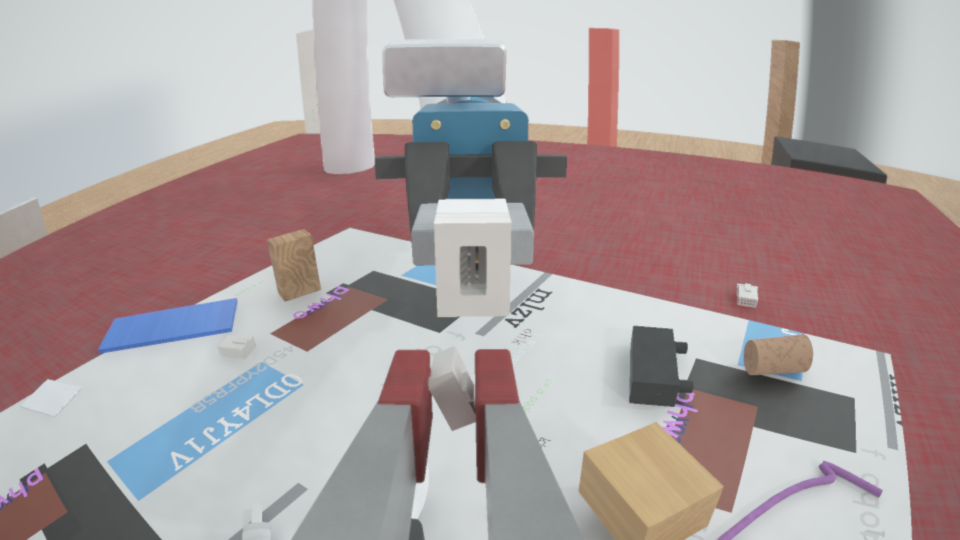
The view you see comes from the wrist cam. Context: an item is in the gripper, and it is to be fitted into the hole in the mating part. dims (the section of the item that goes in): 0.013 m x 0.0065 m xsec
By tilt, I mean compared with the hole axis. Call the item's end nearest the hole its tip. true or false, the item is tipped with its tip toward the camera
false
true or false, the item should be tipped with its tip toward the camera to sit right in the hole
true
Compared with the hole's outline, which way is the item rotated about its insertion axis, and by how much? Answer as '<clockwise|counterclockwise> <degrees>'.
counterclockwise 24
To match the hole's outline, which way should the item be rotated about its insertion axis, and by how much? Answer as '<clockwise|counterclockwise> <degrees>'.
clockwise 24
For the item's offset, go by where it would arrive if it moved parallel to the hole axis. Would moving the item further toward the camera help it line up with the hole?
Yes
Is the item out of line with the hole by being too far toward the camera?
No
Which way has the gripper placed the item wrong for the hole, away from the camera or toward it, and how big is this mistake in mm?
Away from the camera, 27.5 mm.
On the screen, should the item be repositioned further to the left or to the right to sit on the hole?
It should be repositioned further to the right.
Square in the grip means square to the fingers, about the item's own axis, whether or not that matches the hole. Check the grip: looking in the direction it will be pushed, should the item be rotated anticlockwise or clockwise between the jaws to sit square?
It should be rotated clockwise between the jaws.
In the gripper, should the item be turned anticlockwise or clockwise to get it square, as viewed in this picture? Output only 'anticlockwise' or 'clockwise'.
clockwise
